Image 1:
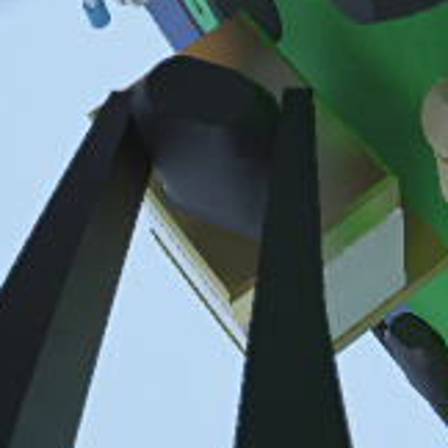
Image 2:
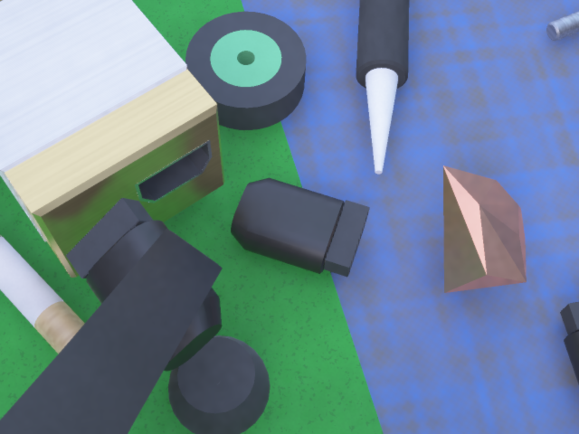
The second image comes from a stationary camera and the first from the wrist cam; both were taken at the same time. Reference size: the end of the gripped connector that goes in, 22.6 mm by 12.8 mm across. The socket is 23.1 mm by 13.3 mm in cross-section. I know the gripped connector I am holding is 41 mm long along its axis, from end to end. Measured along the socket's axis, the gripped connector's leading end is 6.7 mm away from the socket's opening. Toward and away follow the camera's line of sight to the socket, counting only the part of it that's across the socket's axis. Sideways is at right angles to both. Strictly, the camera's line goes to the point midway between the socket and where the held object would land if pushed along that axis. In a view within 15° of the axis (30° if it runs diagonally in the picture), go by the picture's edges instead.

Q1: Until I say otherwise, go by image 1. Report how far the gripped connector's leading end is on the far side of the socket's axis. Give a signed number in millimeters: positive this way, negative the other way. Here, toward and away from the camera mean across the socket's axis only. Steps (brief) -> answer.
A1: Image 1: leading end at (232, 199), socket at (197, 111)
Image 2: leading end at (107, 228), socket at (175, 175)
Let g be the gap along the axis, d the offset away from image 1's camera, and s the offset to the right in image 1
s ≈ 0.0 mm
In image 1 it looks -18.7 mm out along the axis: 0.53 g + 0.85 d = -18.7
In image 2 it looks 0.2 mm out along the axis: 0.88 g + 0.22 d + 0.41 s = 0.2
Solving: g = 6.8 mm, d = -26.2 mm
So: -26.2
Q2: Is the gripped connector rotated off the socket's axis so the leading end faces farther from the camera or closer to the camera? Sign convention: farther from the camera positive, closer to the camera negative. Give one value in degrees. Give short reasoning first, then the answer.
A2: Leading end at (232, 199)
30 mm back along its center line: (208, 123)
If it were straight, that would be at (203, 127)
The difference has a component of 1.8 px farther from the camera
At about 5.03 px/mm, that's 1.8 / 5.03 = 0.4 mm
Its tail end leans asin(0.4 / 30) = 1° that way, so its leading end points closer to the camera
So: -1
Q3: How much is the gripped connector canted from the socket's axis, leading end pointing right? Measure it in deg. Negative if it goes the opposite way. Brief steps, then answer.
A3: Leading end at (232, 199)
30 mm back along its center line: (208, 123)
If it were straight, that would be at (203, 127)
The difference has a component of 6.0 px right
At about 5.83 px/mm, that's 6.0 / 5.83 = 1.0 mm
Its tail end leans asin(1.0 / 30) = 2° that way, so its leading end points left
So: -2
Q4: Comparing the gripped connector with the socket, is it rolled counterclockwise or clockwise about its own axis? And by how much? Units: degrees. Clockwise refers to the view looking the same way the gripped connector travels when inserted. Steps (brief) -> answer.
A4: Across its leading end, its midline runs from (181, 182) to (285, 217)
Matched to the socket, that would run from (201, 160) to (266, 240)
So it's rolled about 31° counterclockwise
So: counterclockwise, 31°
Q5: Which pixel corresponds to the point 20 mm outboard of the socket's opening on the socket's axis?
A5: (178, 62)
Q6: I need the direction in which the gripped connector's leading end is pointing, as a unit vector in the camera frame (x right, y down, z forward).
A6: [0.00, 0.53, 0.85]
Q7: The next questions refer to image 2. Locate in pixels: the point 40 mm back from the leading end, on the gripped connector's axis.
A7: (191, 345)
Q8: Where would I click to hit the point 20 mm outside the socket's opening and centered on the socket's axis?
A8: (215, 225)
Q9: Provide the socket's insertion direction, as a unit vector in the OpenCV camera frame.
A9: [-0.60, -0.72, 0.34]
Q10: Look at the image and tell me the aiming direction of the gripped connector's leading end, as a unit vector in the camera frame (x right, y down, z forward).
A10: [-0.60, -0.73, 0.31]
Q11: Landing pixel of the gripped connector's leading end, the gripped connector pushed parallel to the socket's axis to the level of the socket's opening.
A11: (94, 210)
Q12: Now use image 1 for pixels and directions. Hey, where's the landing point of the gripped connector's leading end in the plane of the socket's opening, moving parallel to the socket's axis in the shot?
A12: (238, 213)
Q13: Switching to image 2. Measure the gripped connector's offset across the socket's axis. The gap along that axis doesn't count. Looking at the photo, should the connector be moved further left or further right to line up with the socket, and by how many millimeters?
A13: Further right, 23.8 mm
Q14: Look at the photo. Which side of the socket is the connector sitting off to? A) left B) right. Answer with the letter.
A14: A
